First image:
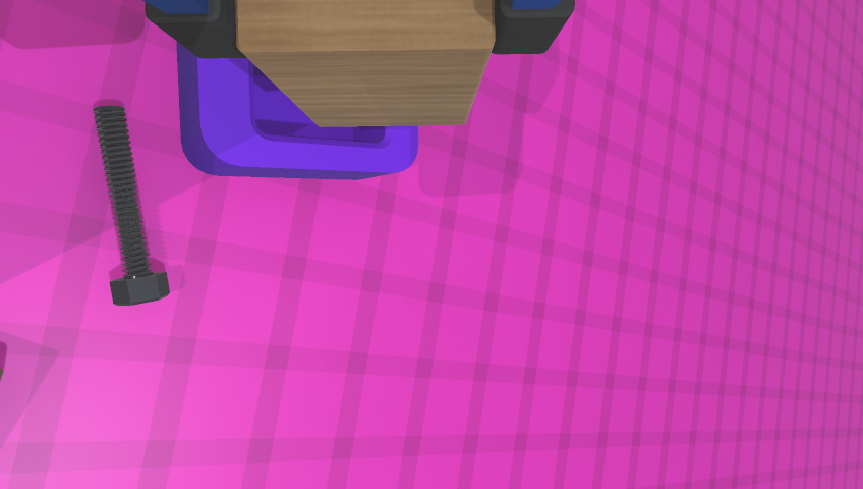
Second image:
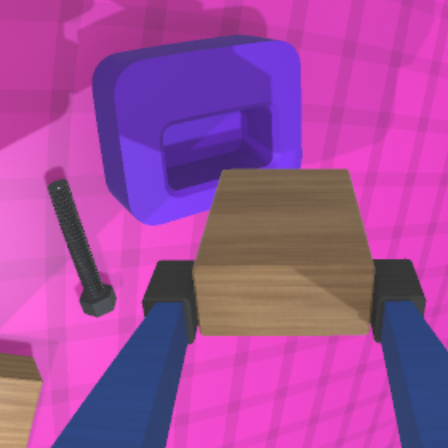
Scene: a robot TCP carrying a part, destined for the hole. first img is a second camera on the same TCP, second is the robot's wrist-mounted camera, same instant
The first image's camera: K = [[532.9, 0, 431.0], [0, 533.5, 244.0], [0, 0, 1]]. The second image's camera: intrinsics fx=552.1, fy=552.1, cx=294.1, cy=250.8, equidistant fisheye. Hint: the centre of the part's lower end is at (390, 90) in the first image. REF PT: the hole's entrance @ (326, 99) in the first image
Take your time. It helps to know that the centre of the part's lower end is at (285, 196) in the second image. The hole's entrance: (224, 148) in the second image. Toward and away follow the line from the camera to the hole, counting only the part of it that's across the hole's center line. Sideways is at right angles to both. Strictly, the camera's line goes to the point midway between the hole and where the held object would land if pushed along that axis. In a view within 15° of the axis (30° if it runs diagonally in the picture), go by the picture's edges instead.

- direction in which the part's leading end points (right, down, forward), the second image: [-0.01, -0.49, 0.87]
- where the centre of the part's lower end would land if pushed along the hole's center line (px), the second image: (225, 162)
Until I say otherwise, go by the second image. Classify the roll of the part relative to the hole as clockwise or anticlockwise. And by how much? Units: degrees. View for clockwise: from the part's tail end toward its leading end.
clockwise, 0.9°
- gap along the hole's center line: 36.7 mm
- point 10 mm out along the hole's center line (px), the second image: (238, 155)
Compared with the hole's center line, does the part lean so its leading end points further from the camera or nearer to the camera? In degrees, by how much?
further, 29.3°
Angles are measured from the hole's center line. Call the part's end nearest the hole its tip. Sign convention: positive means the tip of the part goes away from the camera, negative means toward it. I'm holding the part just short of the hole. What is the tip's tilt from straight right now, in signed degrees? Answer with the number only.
29.3
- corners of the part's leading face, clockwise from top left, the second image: (223, 170), (347, 169), (345, 221), (226, 222)
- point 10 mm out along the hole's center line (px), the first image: (341, 92)
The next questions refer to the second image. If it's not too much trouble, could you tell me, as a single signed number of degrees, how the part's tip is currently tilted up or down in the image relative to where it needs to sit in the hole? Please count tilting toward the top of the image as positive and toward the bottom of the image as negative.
+20.0°
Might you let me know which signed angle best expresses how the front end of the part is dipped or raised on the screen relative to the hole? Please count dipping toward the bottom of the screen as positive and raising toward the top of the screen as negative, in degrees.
-20.0°
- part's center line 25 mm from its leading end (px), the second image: (284, 235)
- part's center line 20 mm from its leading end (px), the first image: (384, 64)
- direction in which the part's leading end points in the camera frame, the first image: [-0.01, -0.02, 1.00]
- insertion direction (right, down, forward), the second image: [-0.58, -0.39, 0.71]
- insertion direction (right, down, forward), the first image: [-0.58, -0.01, 0.81]
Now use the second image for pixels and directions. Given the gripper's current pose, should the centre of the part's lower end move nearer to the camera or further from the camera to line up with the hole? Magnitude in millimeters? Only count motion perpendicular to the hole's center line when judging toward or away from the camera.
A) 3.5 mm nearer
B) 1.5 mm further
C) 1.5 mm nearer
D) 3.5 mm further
A
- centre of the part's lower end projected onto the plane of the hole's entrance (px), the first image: (328, 117)
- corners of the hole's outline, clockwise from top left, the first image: (254, 49), (386, 71), (388, 142), (258, 132)
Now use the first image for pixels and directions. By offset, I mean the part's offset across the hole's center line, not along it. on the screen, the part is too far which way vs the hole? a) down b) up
a
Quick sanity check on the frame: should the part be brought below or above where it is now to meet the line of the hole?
Above
